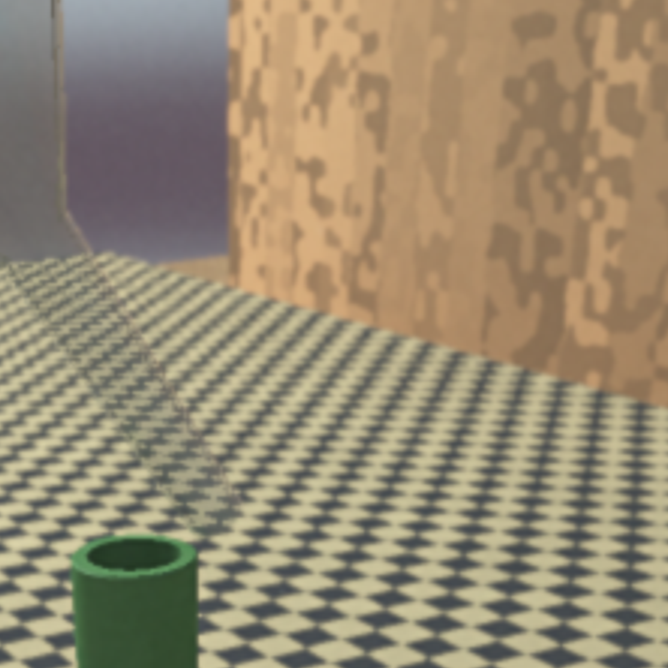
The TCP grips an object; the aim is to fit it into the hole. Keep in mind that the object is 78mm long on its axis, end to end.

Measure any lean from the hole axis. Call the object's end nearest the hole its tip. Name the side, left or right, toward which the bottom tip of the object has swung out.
right
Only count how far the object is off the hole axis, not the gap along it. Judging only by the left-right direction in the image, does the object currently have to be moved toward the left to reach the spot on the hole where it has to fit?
Yes
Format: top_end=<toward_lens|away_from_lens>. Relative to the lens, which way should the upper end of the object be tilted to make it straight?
top_end=away_from_lens
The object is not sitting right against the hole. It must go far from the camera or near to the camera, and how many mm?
Near to the camera, by 2.5 mm.
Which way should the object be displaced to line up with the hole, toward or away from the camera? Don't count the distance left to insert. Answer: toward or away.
toward
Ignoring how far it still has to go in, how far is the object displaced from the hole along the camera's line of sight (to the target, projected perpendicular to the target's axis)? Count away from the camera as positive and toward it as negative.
+2.5 mm
